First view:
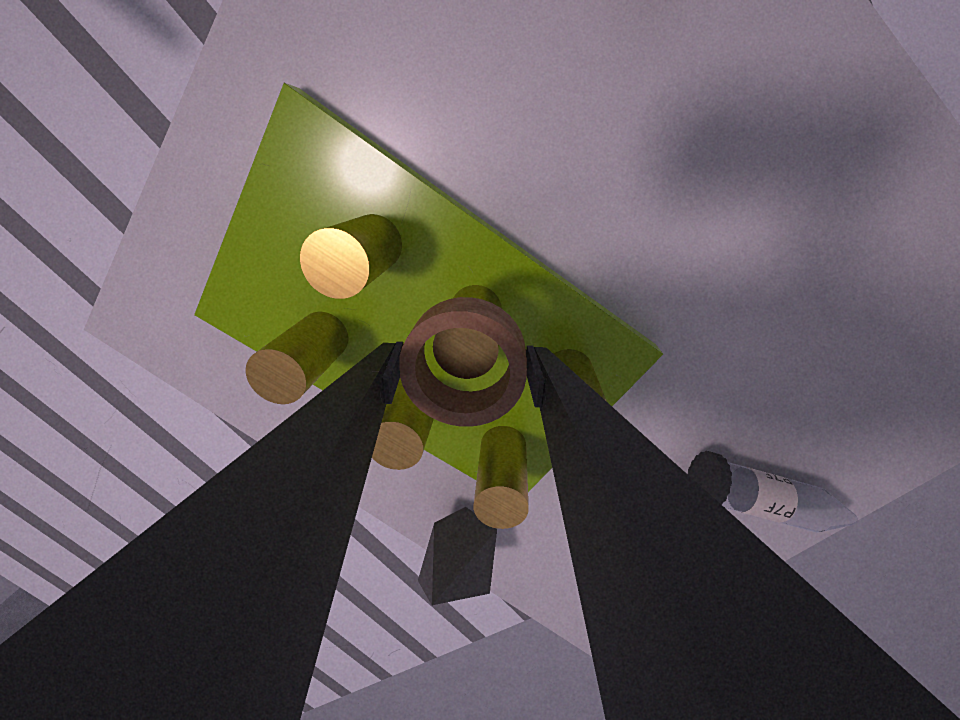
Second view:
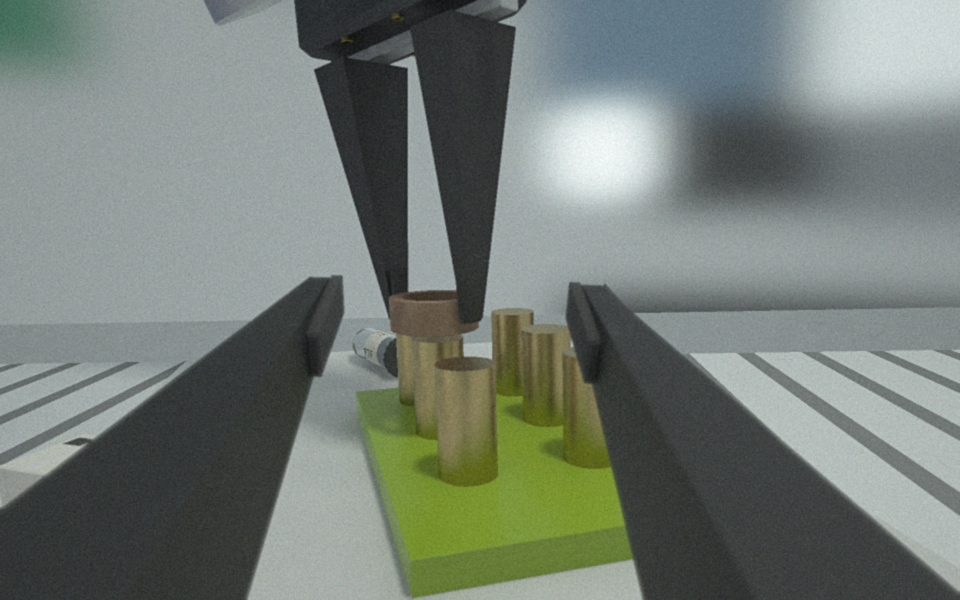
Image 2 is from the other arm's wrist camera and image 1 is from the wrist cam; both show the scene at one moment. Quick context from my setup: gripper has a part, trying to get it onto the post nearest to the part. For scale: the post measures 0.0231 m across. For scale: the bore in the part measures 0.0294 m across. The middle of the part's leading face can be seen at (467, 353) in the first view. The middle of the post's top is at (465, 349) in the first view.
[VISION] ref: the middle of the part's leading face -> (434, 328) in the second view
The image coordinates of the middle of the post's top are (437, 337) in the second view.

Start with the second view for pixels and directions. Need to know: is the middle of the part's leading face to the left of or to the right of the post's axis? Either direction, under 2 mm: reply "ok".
ok

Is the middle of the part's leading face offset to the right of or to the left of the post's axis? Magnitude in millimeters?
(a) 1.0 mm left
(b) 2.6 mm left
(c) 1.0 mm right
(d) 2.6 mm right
a

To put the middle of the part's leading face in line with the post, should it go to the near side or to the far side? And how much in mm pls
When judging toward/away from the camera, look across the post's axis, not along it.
0.5 mm to the near side
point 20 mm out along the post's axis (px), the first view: (458, 375)
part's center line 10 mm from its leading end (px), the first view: (463, 366)
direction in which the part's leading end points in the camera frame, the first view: [0.08, -0.41, 0.91]
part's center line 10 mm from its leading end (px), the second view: (434, 306)
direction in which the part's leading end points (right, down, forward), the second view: [0.02, 0.99, 0.15]
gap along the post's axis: 4.2 mm
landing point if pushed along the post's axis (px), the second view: (435, 337)
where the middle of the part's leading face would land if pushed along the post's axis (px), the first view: (468, 348)
